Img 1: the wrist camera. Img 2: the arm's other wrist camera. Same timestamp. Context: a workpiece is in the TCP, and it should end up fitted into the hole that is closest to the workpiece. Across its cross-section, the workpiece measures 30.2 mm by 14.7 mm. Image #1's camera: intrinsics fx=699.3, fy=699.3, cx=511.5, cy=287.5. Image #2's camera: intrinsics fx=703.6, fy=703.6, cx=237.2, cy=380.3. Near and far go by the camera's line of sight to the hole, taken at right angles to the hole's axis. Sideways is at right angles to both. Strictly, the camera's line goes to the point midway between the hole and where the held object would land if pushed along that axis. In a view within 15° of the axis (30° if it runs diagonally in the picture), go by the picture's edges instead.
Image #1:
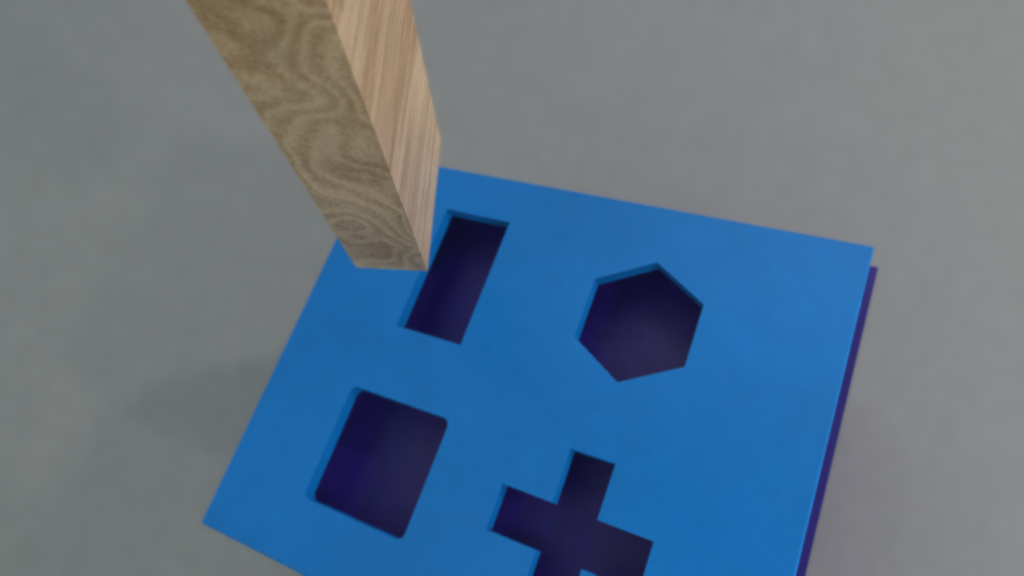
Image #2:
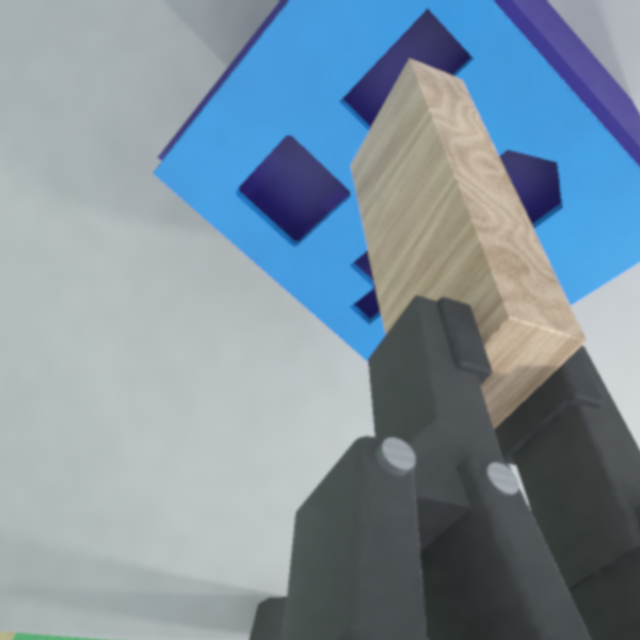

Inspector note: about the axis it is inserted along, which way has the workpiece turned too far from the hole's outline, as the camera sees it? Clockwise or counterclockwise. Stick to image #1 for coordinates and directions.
counterclockwise

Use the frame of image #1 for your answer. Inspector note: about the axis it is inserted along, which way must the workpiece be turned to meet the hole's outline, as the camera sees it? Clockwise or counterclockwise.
clockwise

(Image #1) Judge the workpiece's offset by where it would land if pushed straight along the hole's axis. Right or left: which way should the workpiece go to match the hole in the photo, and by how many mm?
Left, 2 mm

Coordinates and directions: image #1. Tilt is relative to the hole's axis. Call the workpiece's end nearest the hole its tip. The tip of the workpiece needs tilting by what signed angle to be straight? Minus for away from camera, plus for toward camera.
+14°

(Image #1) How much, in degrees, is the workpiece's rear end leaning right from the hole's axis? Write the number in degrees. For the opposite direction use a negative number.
+10
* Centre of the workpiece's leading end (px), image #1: [400, 203]
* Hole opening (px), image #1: [453, 273]
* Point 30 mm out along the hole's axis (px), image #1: [402, 219]
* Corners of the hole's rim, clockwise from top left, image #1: [446, 208], [509, 222], [460, 344], [396, 325]
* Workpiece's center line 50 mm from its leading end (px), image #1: [341, 50]
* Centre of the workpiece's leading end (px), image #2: [403, 124]
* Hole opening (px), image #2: [404, 80]
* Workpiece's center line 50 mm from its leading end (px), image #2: [442, 244]
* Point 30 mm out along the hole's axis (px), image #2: [396, 114]
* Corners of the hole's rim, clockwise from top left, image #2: [427, 7], [474, 58], [383, 145], [339, 101]
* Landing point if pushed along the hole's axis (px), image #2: [411, 82]
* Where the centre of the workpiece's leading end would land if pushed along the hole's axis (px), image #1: [461, 271]
